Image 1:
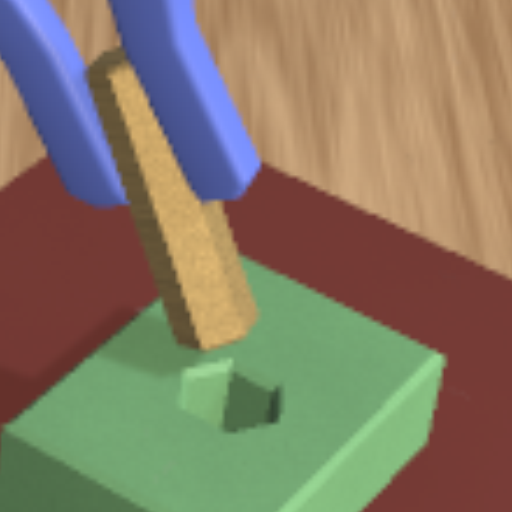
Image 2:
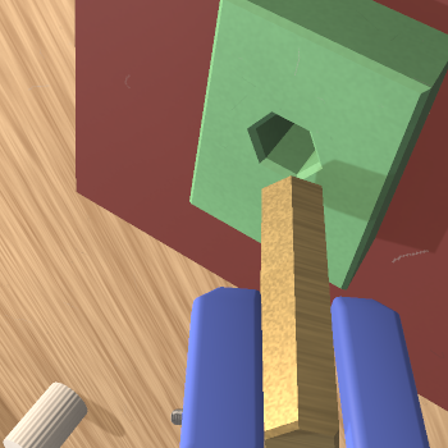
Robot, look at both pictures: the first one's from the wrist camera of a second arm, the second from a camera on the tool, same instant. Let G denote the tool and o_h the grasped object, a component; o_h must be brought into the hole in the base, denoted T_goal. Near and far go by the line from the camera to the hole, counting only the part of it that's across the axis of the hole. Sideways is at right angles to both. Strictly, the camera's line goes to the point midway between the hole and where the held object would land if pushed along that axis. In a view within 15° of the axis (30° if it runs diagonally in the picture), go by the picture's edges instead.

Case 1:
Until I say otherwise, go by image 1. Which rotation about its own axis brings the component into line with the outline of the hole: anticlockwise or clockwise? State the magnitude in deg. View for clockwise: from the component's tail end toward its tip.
17 degrees anticlockwise
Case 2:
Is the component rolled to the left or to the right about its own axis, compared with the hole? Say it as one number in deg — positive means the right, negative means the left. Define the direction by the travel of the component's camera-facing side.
-17
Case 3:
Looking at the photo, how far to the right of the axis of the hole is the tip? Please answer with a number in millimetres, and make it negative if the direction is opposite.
-2.1
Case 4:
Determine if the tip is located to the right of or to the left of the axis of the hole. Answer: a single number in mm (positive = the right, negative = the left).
-2.1
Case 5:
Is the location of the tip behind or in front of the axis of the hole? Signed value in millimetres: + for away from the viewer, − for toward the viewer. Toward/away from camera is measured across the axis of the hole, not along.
4.5
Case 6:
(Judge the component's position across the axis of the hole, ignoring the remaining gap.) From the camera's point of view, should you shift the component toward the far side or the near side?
The near side
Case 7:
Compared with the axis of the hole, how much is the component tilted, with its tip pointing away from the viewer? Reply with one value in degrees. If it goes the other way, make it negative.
-13
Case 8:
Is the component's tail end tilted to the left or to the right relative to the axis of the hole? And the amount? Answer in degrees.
26 degrees left
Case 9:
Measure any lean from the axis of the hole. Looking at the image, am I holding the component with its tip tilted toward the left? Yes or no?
No
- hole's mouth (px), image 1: (230, 395)
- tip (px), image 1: (219, 334)
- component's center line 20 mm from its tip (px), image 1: (157, 153)
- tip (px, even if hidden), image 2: (292, 195)
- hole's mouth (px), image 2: (284, 148)
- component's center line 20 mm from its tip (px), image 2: (296, 341)
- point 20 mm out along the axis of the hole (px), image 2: (198, 254)
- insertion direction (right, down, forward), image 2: [0.45, -0.50, 0.75]
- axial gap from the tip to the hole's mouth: 3.6 mm
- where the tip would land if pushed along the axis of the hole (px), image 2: (305, 177)
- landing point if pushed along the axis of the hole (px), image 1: (214, 362)
